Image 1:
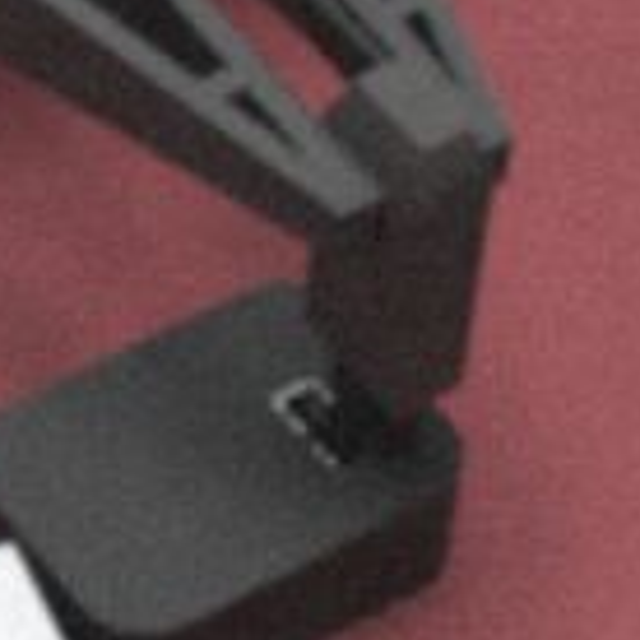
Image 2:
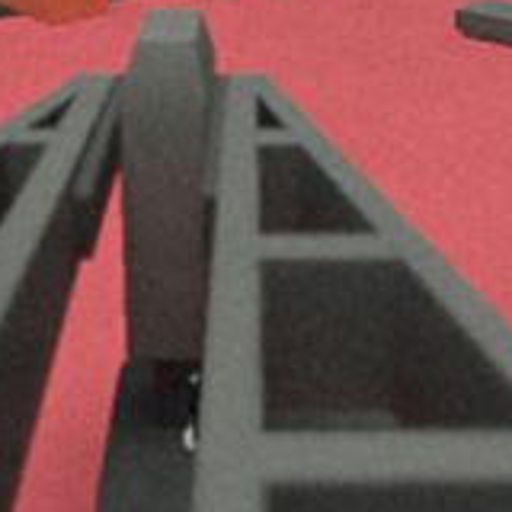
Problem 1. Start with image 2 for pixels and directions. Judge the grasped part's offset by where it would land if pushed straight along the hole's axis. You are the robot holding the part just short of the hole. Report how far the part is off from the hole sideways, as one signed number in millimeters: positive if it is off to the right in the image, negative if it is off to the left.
-5 mm
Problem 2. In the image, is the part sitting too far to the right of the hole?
No
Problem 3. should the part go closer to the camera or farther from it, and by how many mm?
closer to the camera, 3 mm
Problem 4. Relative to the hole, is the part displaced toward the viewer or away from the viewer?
Away from the viewer
